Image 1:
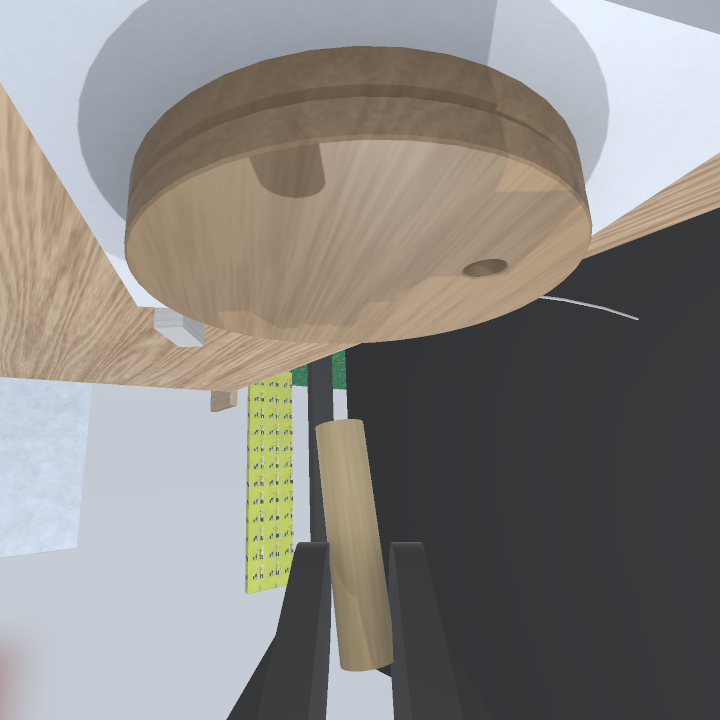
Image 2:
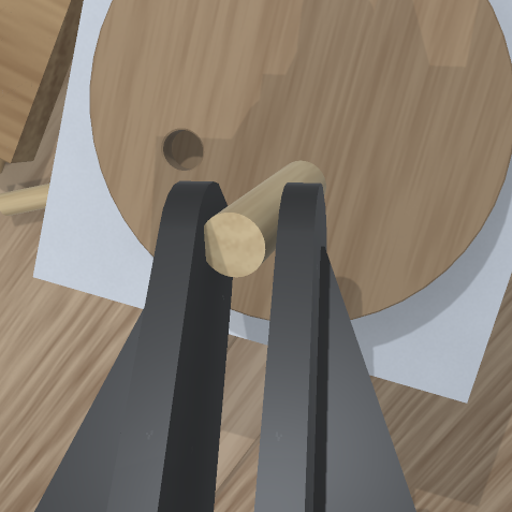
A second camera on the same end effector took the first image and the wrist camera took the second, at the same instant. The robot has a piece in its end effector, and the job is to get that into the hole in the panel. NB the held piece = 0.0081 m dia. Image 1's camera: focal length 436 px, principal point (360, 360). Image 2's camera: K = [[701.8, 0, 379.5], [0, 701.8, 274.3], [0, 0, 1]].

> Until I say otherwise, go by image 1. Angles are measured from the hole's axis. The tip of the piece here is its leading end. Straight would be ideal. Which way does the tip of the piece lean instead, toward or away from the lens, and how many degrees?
Away from the lens, 6°
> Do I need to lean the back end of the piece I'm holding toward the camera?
No.
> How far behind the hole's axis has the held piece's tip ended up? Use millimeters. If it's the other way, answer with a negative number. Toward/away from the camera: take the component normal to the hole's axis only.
-8.3
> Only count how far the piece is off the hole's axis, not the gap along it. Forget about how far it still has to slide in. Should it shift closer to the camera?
No
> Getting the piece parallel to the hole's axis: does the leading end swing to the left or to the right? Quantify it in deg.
right, 6 degrees
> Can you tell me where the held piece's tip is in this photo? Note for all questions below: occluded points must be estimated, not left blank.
(339, 425)
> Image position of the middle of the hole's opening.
(485, 269)
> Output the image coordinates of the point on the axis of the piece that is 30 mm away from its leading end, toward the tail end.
(364, 625)
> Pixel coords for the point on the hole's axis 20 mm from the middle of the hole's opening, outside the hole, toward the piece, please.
(496, 369)
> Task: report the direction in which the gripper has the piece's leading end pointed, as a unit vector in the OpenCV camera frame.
[-0.14, -0.93, 0.34]
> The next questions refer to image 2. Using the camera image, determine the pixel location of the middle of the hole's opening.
(182, 150)
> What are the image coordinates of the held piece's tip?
(302, 185)
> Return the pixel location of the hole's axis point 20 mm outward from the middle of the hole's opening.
(147, 154)
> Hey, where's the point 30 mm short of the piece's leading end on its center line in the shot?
(244, 234)
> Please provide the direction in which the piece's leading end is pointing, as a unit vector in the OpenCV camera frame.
[0.14, -0.33, 0.93]
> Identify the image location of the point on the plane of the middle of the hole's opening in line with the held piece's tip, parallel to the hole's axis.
(323, 172)
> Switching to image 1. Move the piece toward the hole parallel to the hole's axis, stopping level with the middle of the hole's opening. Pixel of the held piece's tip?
(333, 266)
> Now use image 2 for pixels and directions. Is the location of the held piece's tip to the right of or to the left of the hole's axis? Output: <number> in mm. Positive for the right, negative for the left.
29.3
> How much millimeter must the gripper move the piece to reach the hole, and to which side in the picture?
29.3 mm to the left
